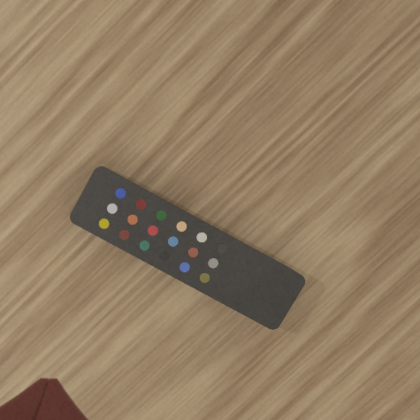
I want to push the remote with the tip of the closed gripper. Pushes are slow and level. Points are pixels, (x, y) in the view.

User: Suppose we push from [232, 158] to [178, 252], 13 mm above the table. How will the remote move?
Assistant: It slides, and turns counterclockwise by about 20° (seen from above).
